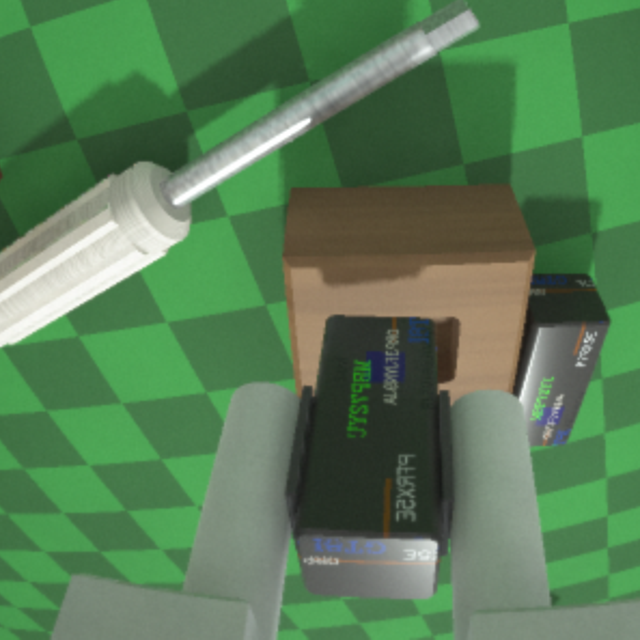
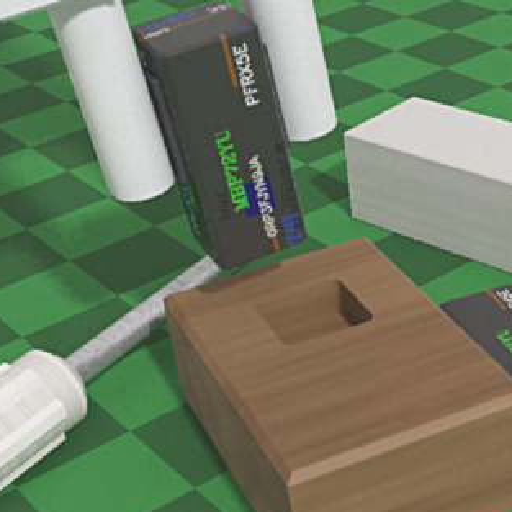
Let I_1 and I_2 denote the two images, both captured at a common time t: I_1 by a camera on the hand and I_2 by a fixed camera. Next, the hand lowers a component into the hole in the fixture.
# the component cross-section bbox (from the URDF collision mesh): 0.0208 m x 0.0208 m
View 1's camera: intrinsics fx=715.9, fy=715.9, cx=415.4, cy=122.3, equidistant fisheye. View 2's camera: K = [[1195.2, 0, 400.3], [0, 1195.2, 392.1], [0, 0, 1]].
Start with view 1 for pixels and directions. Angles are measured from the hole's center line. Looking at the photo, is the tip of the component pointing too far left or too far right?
It's pointing too far right.
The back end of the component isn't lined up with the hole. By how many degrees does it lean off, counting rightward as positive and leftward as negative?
-5.1°
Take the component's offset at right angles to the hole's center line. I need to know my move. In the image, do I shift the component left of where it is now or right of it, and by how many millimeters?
Right of it, 6.2 mm
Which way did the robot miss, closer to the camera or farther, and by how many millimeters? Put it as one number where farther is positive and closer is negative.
-14.5 mm
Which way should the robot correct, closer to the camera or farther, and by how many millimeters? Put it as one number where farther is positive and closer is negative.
+14.5 mm
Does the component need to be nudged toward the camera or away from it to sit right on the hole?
Away from it
